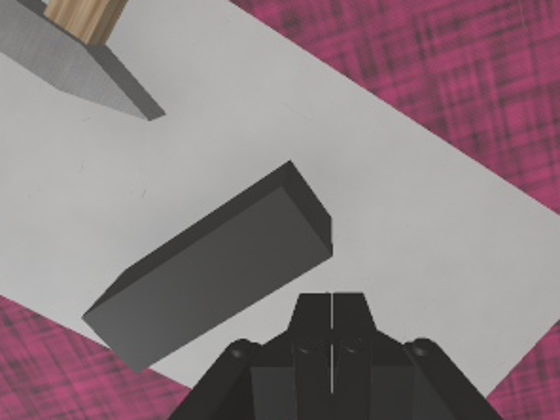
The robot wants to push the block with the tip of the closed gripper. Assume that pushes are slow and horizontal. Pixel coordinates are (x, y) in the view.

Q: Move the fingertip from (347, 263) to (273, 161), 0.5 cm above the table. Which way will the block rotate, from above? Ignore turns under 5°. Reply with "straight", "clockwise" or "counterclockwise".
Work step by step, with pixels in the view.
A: In the view, it goes mostly up.
The center of mass is at (215, 264). Projected to the push's height, it's at (223, 247).
The push's line passes right of the center of mass.
Pushing up, right of the center of mass, turns it counterclockwise.
Answer: counterclockwise
